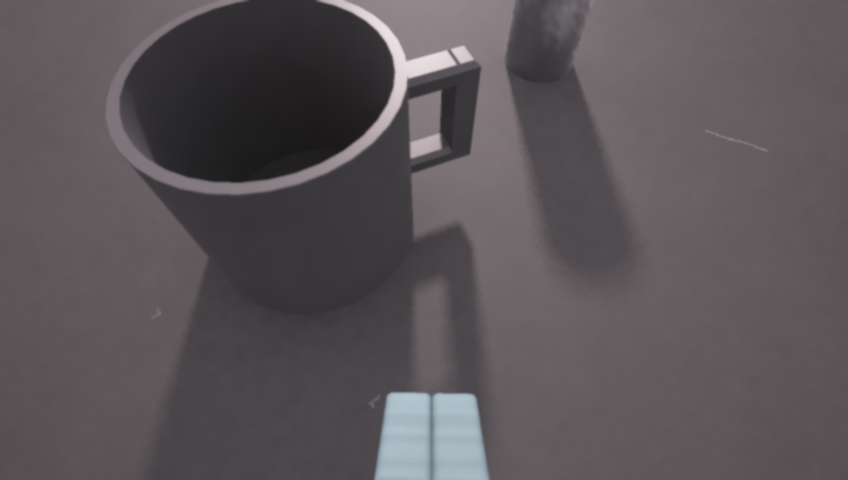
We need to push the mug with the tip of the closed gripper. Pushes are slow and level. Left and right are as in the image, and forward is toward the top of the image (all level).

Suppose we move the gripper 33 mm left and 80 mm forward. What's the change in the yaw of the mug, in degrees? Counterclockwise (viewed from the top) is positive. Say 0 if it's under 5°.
0

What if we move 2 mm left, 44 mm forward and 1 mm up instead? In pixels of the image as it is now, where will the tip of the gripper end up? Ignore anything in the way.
(422, 261)
